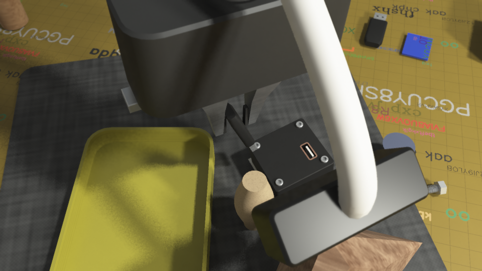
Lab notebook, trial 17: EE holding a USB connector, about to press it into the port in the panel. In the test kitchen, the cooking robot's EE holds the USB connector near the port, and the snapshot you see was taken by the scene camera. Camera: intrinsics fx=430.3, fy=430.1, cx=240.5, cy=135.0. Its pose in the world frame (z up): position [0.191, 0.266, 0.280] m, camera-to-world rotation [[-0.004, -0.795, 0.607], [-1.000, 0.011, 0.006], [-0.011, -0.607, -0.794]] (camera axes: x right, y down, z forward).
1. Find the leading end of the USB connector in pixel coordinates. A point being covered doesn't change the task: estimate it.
[251, 144]
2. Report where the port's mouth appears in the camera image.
[308, 151]
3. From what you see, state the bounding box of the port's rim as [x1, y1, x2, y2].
[301, 143, 316, 159]
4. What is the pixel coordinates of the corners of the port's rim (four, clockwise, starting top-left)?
[301, 146], [307, 143], [316, 156], [310, 159]
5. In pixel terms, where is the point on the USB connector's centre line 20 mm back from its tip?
[242, 131]
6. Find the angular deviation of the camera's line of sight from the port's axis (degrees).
31
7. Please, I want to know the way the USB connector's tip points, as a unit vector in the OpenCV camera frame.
[0.32, 0.45, 0.83]
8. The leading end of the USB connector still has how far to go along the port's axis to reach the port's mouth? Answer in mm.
8 mm
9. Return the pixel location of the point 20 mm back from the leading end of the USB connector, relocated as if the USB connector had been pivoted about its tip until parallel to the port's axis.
[247, 128]
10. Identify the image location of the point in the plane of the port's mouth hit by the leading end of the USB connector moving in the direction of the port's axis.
[252, 150]
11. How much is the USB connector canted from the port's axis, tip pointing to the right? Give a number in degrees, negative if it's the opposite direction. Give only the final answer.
11
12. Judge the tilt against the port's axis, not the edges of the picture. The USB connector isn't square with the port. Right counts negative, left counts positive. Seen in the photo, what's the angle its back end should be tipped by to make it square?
-11°
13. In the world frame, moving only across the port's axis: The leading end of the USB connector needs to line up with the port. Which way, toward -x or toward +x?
-x
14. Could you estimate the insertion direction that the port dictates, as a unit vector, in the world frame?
[0.06, -0.13, -0.99]
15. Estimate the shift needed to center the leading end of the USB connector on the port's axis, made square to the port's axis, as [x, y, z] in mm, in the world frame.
[-5.1, -39.7, 5.1]
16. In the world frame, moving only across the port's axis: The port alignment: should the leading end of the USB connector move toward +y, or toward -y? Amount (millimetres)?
40 mm -y
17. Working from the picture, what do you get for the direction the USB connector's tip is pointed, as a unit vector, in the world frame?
[0.15, -0.31, -0.94]
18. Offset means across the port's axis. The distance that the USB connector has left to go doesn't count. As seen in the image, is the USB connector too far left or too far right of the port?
Too far left
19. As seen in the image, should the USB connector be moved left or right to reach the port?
Right
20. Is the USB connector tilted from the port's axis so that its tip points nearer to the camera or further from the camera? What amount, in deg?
5° further
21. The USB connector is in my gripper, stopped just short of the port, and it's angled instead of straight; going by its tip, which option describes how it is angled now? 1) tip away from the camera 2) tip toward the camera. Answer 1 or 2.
1
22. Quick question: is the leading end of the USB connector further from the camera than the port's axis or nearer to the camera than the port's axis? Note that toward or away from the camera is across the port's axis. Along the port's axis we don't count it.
Further
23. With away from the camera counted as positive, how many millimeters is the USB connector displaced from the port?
7 mm
